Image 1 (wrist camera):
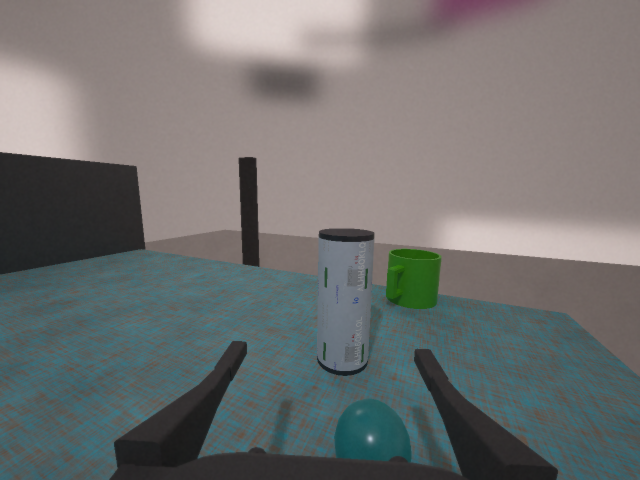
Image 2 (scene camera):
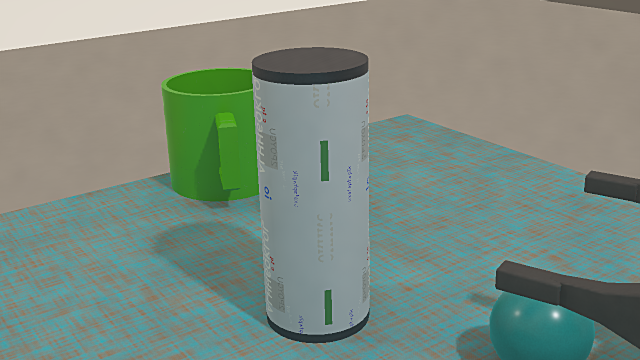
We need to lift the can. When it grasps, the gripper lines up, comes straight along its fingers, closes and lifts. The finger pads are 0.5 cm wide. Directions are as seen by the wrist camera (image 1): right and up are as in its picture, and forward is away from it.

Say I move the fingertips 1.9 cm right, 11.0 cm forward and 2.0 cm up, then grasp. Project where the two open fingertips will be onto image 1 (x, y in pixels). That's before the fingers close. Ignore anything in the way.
(299, 279) and (391, 282)

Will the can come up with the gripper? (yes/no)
yes

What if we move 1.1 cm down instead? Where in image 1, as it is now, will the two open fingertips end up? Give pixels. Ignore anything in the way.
(247, 367) and (414, 375)

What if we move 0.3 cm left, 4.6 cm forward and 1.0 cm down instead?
(261, 334) and (385, 339)

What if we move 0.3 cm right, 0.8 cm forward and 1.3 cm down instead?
(256, 364) and (413, 372)

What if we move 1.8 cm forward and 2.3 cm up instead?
(255, 297) and (402, 302)

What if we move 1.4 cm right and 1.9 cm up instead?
(273, 313) and (441, 319)

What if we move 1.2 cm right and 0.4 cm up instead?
(270, 340) and (437, 347)

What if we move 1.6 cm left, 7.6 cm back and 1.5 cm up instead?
(91, 417) and (467, 439)

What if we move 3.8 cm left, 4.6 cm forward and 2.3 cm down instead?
(213, 352) and (336, 358)
